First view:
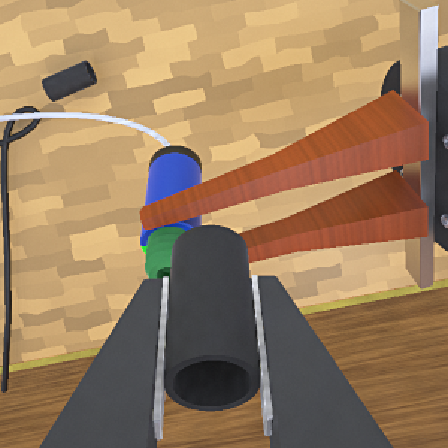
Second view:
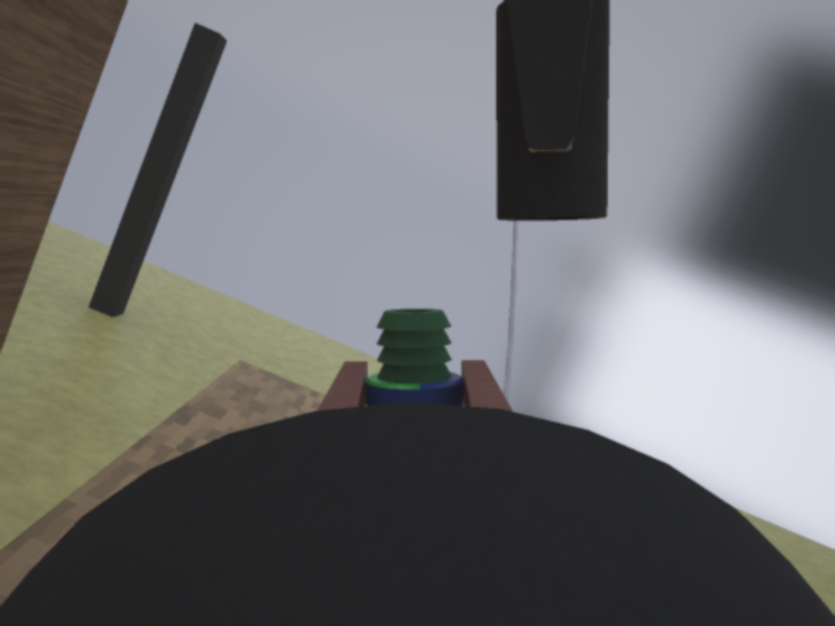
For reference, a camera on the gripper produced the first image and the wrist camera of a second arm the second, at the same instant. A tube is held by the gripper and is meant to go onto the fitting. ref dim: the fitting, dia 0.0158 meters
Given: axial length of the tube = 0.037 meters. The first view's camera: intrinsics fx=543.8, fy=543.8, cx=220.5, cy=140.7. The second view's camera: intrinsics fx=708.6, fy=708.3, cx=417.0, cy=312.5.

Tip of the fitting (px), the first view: [168, 275]
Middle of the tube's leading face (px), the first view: [209, 252]
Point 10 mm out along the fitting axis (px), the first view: [167, 301]
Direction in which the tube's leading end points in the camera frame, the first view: [-0.03, -0.56, 0.83]
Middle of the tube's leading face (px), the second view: [551, 218]
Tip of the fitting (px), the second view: [413, 310]
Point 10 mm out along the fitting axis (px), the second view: [413, 262]
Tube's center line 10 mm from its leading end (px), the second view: [551, 162]
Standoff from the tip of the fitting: 18.0 mm
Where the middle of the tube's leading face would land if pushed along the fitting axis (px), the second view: [550, 317]
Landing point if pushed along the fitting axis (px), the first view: [208, 206]
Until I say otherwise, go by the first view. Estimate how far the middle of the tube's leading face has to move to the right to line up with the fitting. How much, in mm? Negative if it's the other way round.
-11.5
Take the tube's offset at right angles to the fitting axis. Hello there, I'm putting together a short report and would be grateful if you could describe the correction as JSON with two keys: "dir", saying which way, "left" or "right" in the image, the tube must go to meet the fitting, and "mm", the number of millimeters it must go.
{"dir": "left", "mm": 11.5}
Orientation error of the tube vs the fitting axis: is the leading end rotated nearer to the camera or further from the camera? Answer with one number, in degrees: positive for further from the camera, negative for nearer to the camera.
0
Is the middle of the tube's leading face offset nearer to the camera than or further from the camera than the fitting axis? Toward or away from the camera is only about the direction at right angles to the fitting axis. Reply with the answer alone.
Nearer
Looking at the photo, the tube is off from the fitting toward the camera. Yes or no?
Yes
